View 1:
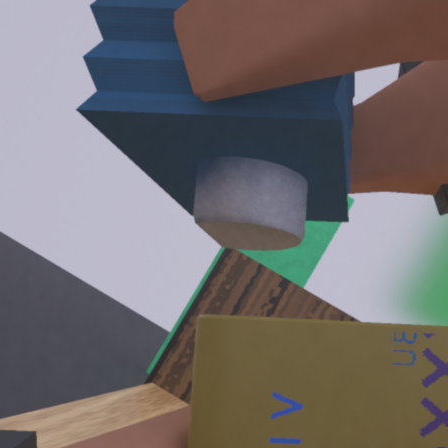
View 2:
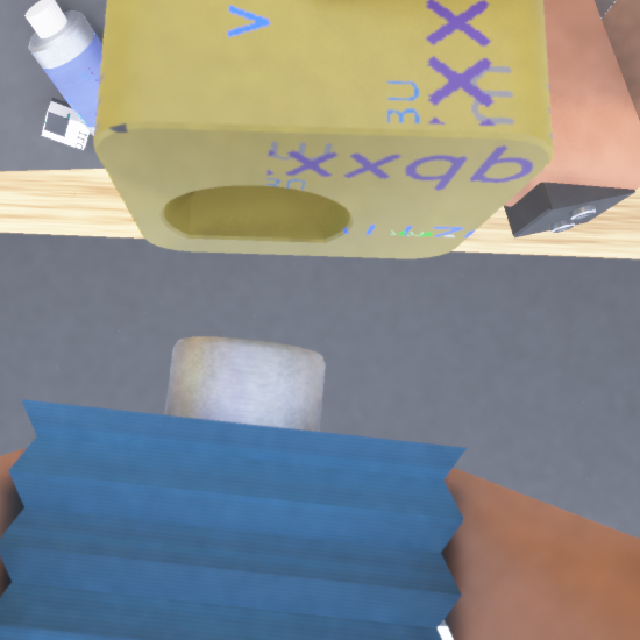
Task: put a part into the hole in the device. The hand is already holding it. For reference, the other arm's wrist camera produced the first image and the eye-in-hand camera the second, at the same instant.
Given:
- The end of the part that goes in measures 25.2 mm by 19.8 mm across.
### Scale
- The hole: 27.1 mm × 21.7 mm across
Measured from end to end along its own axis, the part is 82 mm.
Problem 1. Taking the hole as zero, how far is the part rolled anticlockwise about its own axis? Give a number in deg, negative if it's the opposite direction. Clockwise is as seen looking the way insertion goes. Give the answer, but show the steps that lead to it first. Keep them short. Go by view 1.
Across its tip, its midline runs from x=197, y=235 to x=288, y=239
Matched to the hole, that would run from x=196, y=235 to x=288, y=239
So it's rolled about 2° clockwise
Answer: -2
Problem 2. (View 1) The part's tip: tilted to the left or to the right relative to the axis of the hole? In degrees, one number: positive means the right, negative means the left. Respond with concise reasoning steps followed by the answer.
Tip at x=242, y=237
30 mm back along its center line: x=253, y=101
If it were straight, that would be at x=252, y=96
The difference has a component of 0.9 px to the right
At about 4.82 px/mm, that's 0.9 / 4.82 = 0.2 mm
Its tail end leans asin(0.2 / 30) = 0° that way
Answer: 0
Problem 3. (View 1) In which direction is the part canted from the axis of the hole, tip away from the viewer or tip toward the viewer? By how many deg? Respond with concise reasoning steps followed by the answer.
Tip at x=242, y=237
30 mm back along its center line: x=253, y=101
If it were straight, that would be at x=252, y=96
The difference has a component of 4.1 px away from the viewer
At about 2.03 px/mm, that's 4.1 / 2.03 = 2.0 mm
Its tail end leans asin(2.0 / 30) = 4° that way, so its tip points toward the viewer
Answer: 4° toward
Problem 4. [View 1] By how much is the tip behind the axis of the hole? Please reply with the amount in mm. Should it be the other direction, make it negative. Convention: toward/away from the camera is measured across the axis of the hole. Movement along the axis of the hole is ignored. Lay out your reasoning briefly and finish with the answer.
View 1: tip at x=242, y=237, hole at x=314, y=322
View 2: tip at x=249, y=349, hole at x=256, y=222
Let g be the gap along the axis, d the offset away from view 1's camera, and s the offset to the right in view 1
s ≈ -15.6 mm
In view 1 it looks 16.7 mm out along the axis: 1.0 g - 0.01 d = 16.7
In view 2 it looks -0.3 mm across the axis (right is positive): -0.99 d - 0.13 s = -0.3
Solving: g = 16.7 mm, d = 2.4 mm
Answer: 2.4
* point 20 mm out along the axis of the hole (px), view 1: x=320, y=225
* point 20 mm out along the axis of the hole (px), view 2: x=251, y=358
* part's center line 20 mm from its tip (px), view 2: x=236, y=473
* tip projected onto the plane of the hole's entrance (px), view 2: x=253, y=253
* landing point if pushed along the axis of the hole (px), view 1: x=237, y=318
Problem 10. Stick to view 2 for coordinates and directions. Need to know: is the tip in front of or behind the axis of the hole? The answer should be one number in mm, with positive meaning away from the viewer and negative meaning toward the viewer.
15.8
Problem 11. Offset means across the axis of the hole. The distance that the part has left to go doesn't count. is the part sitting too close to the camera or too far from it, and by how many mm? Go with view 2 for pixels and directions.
too far from the camera, 15.8 mm
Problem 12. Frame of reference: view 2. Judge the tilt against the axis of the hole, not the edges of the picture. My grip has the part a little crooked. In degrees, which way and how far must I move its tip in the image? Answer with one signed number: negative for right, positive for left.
4°
